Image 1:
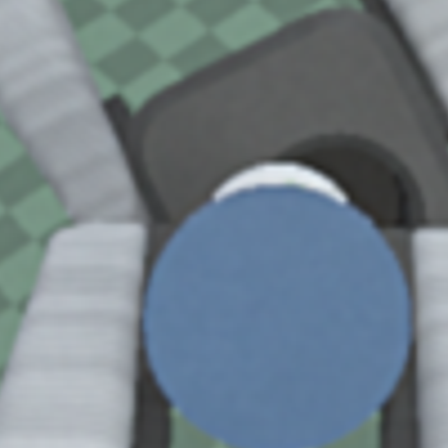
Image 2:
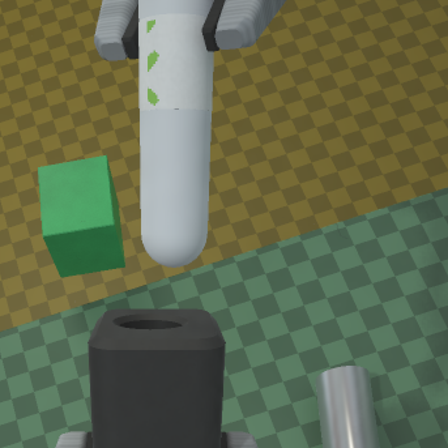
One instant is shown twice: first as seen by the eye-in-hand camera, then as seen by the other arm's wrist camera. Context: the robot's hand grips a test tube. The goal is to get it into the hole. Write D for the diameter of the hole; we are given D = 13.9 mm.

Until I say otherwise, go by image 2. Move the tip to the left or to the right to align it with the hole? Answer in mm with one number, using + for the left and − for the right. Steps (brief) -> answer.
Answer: Tip at [173, 266], hole at [150, 321]
Gap along the axis ≈ 11.3 mm
Pushed straight in, it lands at [173, 323]
Its miss has a component of 22.7 px to the right
Scale that way ≈ 4.74 px/mm
Offset = 22.7 / 4.74 = 4.8 mm
Answer: 4.8
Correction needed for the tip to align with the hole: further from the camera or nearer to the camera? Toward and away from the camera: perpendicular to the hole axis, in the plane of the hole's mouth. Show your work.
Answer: Tip at [173, 266], hole at [150, 321]
Gap along the axis ≈ 11.3 mm
Pushed straight in, it lands at [173, 323]
Its miss has a component of 2.0 px nearer to the camera
Scale that way ≈ 0.98 px/mm
Offset = 2.0 / 0.98 = 2.0 mm
Answer: further
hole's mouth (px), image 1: [336, 223]
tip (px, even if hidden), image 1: [279, 238]
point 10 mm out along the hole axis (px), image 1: [339, 233]
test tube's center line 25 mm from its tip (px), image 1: [278, 269]
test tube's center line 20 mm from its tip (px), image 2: [175, 155]
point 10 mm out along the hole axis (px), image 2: [150, 272]
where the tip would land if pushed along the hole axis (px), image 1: [279, 227]
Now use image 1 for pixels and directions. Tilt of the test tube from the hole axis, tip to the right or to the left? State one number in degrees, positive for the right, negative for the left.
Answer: 0
